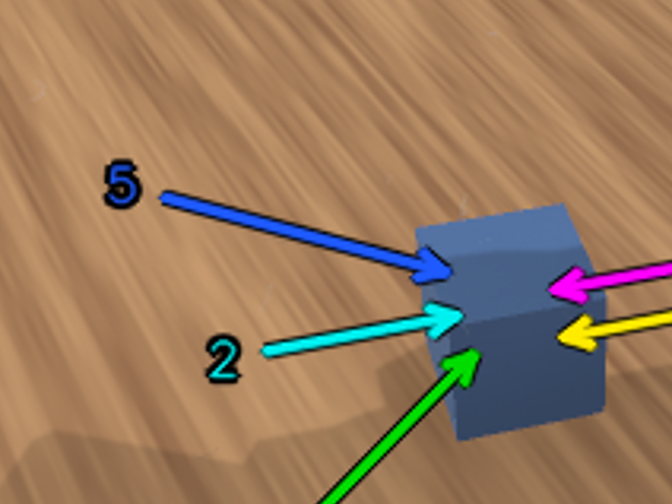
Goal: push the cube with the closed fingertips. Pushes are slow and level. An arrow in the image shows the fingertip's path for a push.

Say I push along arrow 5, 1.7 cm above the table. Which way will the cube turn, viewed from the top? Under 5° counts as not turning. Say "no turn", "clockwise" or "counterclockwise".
clockwise
